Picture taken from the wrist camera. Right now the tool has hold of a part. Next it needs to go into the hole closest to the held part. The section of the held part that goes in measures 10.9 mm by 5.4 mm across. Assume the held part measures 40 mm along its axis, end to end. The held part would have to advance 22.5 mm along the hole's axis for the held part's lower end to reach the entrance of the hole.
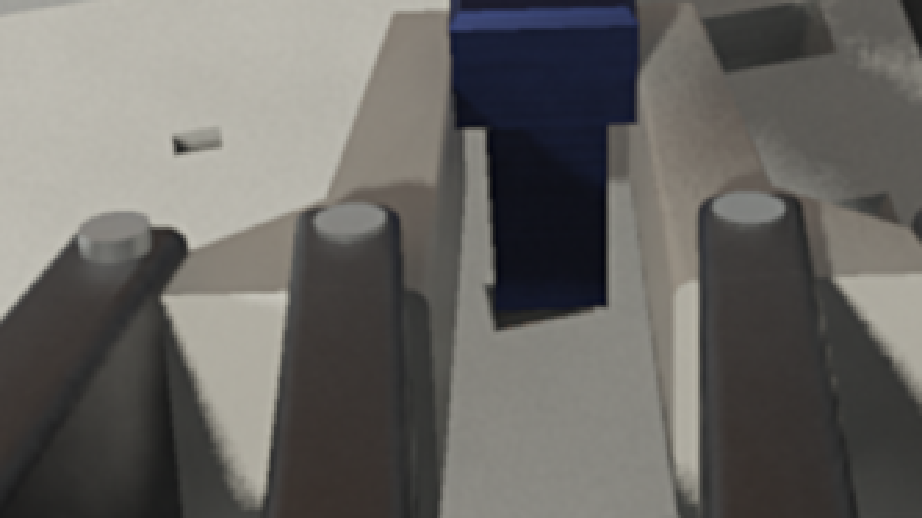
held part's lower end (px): (551, 290)
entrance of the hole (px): (539, 296)
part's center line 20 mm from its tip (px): (546, 137)
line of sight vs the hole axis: 21.2°
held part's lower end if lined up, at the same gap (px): (550, 212)
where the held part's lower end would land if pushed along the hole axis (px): (540, 367)
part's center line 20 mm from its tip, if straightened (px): (563, 205)
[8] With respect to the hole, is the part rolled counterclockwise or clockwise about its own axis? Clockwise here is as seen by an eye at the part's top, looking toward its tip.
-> clockwise
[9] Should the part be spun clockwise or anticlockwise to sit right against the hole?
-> anticlockwise
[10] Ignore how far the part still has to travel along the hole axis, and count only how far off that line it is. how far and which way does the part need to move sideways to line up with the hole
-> 1.1 mm left
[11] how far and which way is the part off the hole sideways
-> 1.1 mm right
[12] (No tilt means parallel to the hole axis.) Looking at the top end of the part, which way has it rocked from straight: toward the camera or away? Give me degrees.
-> Away from the camera, 20.3°
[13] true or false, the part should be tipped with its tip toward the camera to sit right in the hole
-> false
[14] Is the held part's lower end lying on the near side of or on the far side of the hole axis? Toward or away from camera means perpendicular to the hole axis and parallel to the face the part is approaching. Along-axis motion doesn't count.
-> near side
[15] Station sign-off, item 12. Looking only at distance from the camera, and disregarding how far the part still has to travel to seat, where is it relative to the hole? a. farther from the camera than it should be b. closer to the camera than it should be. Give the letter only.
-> b
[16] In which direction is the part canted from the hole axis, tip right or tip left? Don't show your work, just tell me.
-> right
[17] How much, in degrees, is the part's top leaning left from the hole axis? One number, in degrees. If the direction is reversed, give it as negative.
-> 6.5
